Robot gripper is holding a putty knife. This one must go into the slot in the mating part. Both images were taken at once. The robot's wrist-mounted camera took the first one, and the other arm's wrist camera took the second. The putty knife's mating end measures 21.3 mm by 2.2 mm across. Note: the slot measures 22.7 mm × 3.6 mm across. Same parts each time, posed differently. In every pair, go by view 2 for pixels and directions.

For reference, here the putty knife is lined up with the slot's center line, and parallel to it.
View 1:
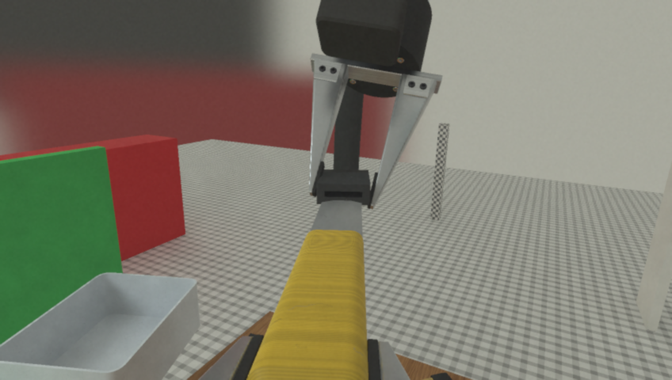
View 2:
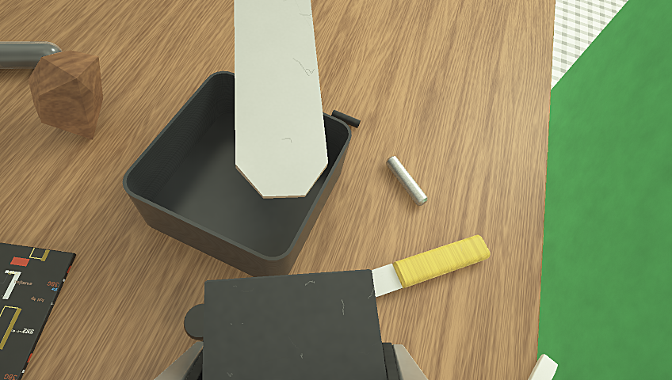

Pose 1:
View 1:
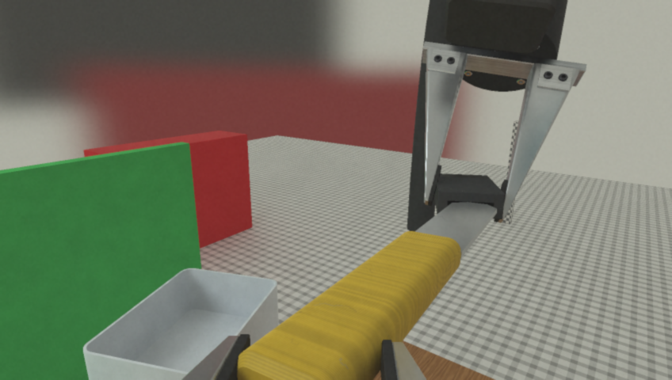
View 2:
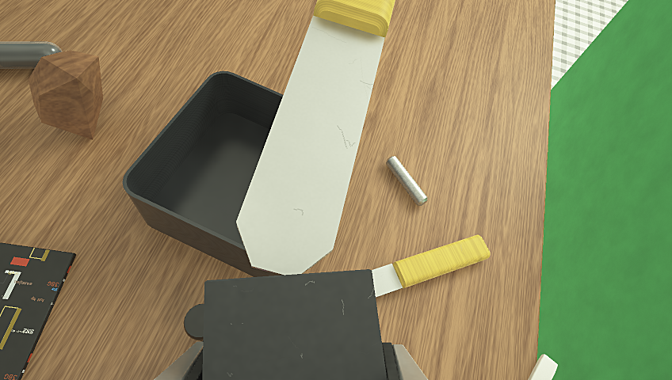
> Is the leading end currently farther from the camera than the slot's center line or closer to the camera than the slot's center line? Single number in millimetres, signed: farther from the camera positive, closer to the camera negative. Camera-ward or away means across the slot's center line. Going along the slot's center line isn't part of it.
-1

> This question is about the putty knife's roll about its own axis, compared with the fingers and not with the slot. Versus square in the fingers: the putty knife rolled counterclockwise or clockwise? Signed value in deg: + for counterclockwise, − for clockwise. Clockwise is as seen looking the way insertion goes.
0

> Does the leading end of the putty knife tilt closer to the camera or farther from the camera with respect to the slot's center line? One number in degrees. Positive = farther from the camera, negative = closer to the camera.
-2

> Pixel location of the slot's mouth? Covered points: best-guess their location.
(289, 280)

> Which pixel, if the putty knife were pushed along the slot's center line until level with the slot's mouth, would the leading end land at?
(274, 281)

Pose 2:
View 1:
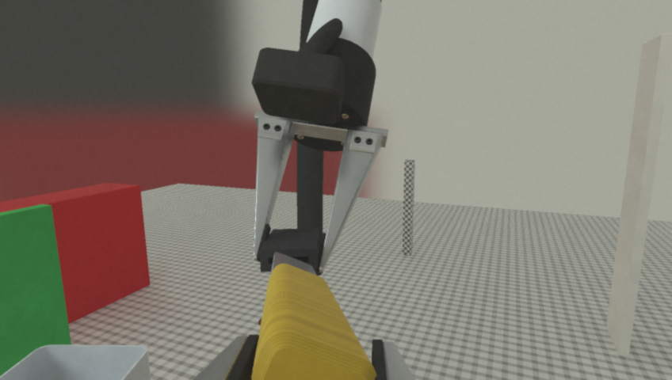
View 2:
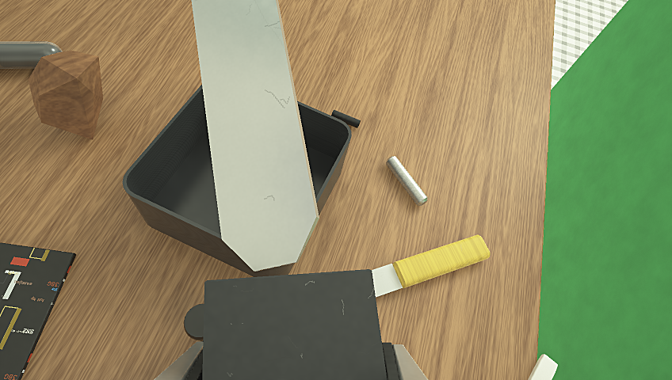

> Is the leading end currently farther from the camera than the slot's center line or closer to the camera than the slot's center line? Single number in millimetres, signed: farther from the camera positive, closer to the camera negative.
-2

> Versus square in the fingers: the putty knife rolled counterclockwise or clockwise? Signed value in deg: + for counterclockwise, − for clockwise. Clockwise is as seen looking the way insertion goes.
-21

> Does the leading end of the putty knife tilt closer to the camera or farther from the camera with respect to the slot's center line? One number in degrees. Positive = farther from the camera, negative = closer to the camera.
8

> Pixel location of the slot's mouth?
(289, 280)

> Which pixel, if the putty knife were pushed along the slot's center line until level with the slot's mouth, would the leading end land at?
(276, 280)

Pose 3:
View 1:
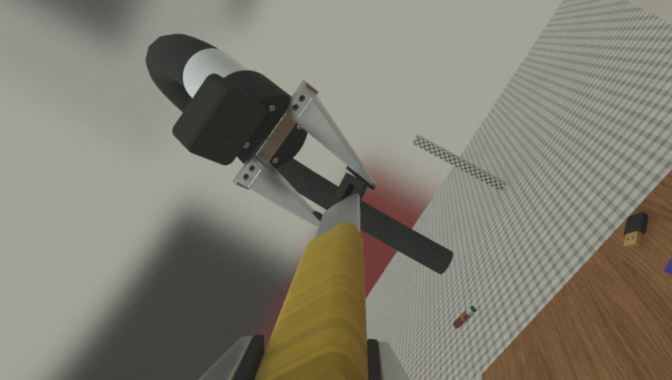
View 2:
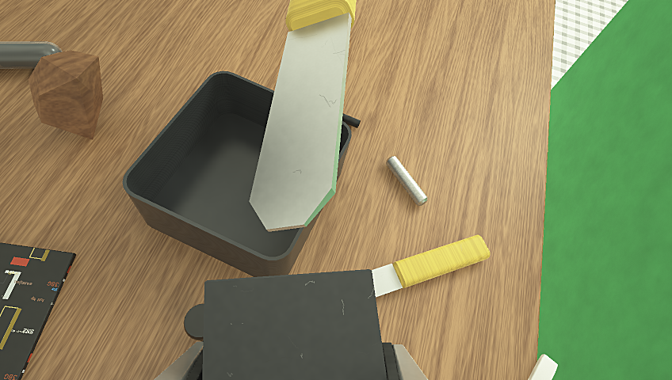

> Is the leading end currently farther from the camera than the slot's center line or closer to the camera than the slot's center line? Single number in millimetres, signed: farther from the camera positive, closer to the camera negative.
0

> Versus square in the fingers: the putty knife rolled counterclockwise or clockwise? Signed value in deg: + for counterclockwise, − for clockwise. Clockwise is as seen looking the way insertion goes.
32

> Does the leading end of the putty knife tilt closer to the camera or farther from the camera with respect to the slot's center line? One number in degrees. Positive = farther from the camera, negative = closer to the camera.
-9

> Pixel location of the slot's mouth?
(289, 280)

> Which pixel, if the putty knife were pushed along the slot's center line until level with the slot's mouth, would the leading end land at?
(288, 281)
